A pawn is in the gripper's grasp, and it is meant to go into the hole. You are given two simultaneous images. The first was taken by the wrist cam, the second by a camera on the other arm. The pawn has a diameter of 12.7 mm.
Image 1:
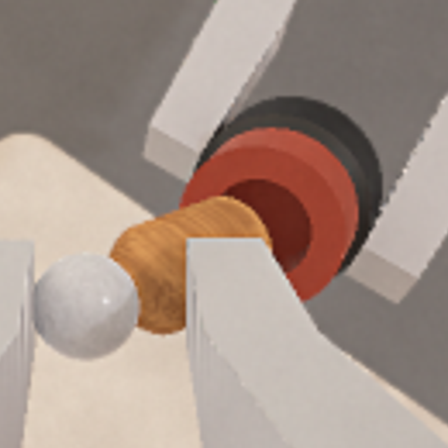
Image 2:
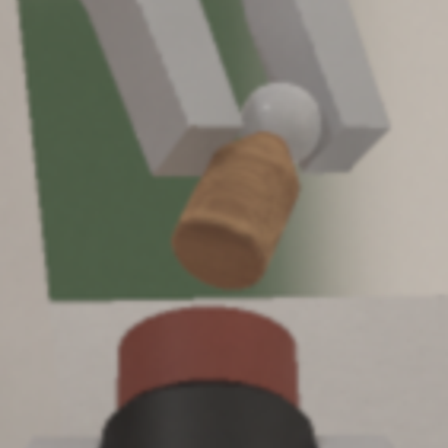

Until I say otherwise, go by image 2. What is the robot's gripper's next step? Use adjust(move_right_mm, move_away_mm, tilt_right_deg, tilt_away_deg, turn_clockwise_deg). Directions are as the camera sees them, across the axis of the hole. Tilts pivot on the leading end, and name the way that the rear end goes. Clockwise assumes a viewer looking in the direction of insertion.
adjust(-1.4, 1.3, -20, -9, 0)
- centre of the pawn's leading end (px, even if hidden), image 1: (230, 248)
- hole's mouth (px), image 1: (260, 229)
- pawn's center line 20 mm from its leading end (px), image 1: (123, 291)
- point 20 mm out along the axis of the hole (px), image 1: (221, 282)
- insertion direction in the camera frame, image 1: [0.34, -0.21, 0.92]
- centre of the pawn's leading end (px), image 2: (217, 256)
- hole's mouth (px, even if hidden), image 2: (207, 353)
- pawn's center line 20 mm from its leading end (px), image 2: (265, 154)
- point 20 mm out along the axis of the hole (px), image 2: (206, 219)
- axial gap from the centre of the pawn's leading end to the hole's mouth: 13 mm
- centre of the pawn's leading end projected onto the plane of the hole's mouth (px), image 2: (218, 347)
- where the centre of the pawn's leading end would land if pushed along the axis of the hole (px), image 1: (255, 215)

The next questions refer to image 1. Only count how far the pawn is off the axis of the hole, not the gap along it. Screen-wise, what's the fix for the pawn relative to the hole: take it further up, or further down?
Take it further down on the screen.

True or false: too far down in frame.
False
